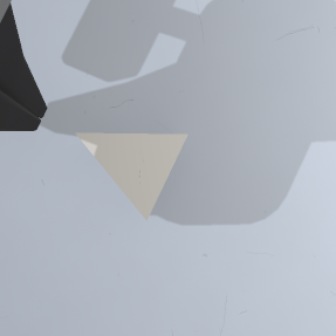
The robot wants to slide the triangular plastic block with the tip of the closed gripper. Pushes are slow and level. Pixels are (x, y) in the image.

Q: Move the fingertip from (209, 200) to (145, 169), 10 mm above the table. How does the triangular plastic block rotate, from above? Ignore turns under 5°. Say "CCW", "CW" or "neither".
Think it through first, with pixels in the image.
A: In the image, it goes mostly left.
The center of mass is at (135, 163).
The push's line passes through the center of mass.
Pushing left, through the center of mass, slides it with almost no turn.
Answer: neither
